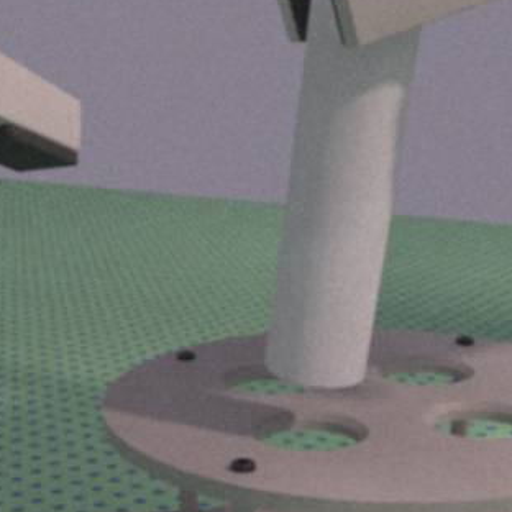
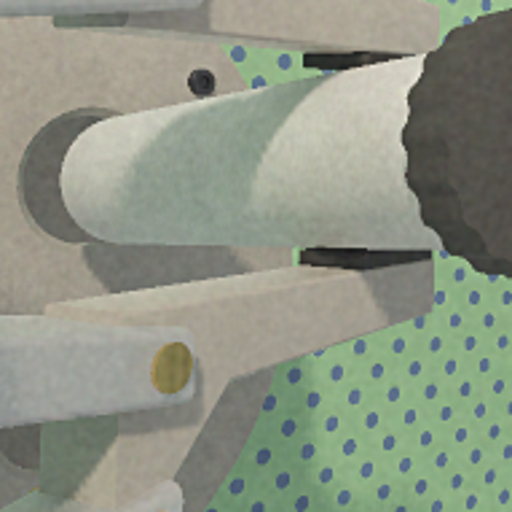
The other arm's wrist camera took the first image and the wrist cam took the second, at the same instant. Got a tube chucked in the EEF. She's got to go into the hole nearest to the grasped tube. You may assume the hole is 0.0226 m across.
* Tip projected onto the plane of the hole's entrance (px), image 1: (312, 431)
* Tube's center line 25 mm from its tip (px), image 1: (330, 257)
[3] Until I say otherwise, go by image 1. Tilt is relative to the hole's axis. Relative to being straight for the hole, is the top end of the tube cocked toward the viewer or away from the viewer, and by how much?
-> Toward the viewer, 3.3°
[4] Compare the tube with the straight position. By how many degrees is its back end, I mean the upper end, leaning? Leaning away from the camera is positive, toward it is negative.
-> -3.3°
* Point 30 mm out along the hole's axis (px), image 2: (175, 192)
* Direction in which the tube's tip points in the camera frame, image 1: [-0.10, 0.92, 0.39]
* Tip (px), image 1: (313, 372)
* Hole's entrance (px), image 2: (92, 180)
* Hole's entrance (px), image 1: (308, 430)
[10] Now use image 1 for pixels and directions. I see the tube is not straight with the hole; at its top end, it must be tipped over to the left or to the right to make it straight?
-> It must be tipped to the left.
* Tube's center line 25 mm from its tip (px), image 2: (184, 174)
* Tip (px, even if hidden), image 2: (123, 179)
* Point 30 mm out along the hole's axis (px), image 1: (311, 293)
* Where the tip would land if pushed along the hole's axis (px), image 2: (89, 175)
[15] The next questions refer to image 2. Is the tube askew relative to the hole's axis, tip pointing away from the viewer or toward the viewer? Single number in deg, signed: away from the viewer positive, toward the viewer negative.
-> 5.9
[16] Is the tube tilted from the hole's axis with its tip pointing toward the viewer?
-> No
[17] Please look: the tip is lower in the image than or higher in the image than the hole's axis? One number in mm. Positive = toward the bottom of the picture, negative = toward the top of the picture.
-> -0.8
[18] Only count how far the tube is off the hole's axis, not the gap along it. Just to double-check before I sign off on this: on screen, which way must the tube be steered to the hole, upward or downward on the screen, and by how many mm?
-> Downward, 0.8 mm
